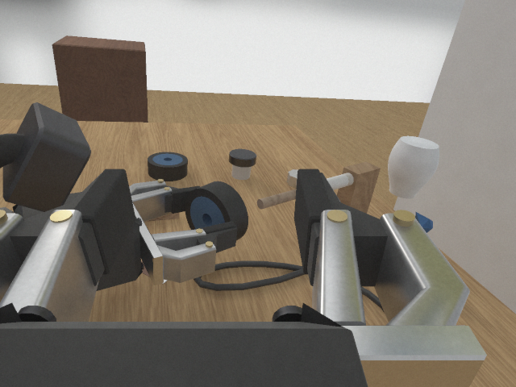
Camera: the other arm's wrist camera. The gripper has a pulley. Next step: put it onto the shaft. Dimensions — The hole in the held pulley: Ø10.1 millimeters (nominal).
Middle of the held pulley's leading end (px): (224, 210)
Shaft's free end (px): (260, 204)
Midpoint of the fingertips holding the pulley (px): (215, 214)
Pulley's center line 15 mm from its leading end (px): (211, 217)
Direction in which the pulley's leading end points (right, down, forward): [0.62, -0.32, 0.71]
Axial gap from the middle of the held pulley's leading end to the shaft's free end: 34.8 mm
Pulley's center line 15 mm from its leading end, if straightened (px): (208, 215)
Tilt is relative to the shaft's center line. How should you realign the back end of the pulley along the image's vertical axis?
Tilt it up
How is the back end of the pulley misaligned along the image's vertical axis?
Tilted down
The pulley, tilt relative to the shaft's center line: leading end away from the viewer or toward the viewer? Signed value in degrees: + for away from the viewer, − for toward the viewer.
11
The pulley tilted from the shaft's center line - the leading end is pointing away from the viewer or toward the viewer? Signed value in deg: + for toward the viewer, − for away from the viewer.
-11
